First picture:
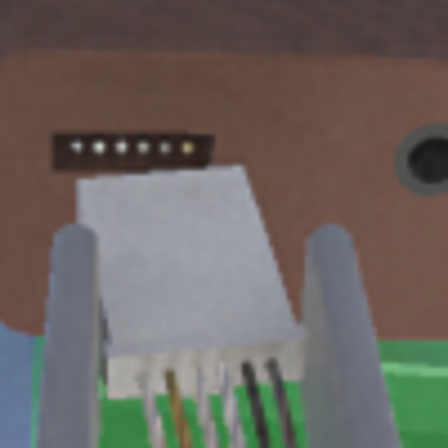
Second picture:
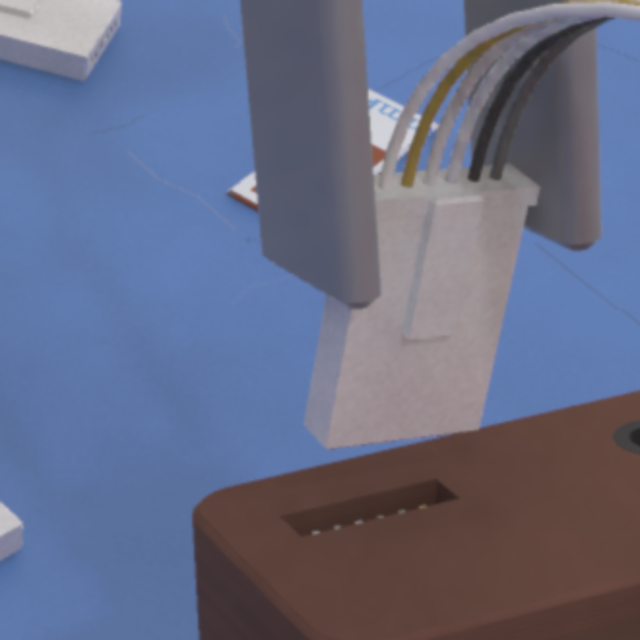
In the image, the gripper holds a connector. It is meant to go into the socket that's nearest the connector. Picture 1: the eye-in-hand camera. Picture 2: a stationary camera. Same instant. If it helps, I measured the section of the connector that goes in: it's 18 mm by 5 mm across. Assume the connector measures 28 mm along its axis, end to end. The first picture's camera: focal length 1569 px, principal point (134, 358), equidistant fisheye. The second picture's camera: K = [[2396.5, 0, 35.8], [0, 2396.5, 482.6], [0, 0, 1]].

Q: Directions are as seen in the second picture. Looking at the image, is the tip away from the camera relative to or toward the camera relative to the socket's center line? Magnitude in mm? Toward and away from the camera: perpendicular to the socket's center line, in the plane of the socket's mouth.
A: away, 1.2 mm

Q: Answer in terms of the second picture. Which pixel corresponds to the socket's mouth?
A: (370, 507)

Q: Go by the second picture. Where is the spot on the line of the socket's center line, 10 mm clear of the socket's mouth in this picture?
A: (368, 420)

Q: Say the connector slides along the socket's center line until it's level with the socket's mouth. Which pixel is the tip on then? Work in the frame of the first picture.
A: (156, 152)

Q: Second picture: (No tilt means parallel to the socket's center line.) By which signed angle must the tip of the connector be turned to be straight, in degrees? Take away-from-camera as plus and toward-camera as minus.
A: -4°

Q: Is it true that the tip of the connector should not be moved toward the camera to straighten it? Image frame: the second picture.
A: No

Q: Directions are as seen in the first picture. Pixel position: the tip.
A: (159, 189)

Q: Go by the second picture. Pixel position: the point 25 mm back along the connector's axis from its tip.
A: (434, 209)

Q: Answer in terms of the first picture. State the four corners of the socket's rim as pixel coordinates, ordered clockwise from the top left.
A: (52, 131), (215, 133), (212, 174), (51, 172)

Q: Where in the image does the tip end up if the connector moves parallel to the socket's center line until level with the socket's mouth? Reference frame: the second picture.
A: (392, 501)

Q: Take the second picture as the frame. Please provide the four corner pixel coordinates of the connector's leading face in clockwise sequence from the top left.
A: (303, 427), (454, 408), (478, 431), (325, 451)

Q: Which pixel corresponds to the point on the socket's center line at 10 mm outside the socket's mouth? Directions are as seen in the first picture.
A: (135, 197)

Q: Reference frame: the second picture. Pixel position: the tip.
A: (391, 429)

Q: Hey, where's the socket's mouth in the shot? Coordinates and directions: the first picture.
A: (132, 153)

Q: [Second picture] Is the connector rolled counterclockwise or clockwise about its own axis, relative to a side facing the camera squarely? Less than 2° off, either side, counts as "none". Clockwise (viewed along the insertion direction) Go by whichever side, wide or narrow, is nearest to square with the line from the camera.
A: counterclockwise

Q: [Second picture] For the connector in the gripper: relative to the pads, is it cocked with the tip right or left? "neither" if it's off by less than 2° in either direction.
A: left

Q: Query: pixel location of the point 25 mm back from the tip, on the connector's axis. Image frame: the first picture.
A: (202, 347)

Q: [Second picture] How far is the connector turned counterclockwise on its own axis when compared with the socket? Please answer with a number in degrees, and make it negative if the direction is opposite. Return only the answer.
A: 2

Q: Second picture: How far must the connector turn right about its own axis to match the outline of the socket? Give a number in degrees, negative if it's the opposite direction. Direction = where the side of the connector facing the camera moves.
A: -2
